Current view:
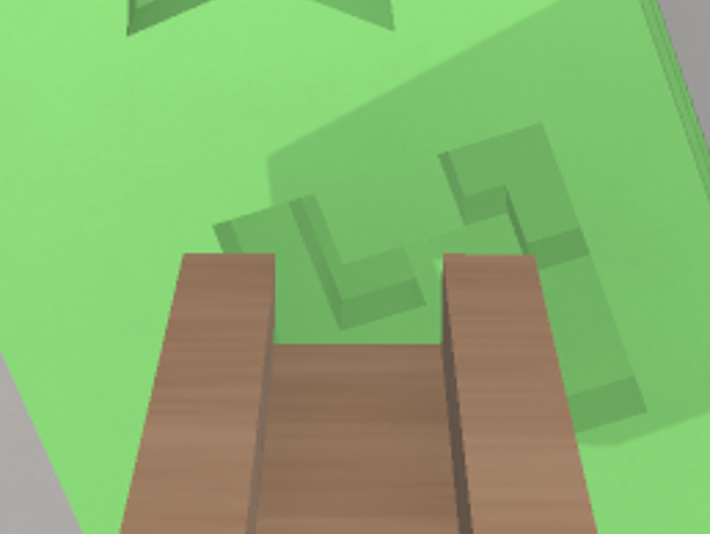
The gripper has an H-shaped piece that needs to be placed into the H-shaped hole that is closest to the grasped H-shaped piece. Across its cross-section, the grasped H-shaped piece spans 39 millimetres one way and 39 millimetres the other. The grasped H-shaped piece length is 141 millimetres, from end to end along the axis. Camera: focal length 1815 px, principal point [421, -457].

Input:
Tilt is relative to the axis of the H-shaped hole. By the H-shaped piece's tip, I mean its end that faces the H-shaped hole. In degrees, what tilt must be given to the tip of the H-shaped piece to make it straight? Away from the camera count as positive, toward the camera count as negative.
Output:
-11°
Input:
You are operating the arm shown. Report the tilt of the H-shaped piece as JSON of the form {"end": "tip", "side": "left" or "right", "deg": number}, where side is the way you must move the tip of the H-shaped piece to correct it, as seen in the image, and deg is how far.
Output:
{"end": "tip", "side": "right", "deg": 2}
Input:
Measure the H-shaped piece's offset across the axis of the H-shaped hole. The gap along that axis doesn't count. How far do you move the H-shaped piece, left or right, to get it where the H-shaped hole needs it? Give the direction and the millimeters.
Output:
8.8 mm right
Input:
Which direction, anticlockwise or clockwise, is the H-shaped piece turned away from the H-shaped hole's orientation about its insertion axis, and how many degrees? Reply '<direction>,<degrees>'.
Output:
clockwise,20
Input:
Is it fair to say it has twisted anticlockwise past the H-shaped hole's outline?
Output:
No
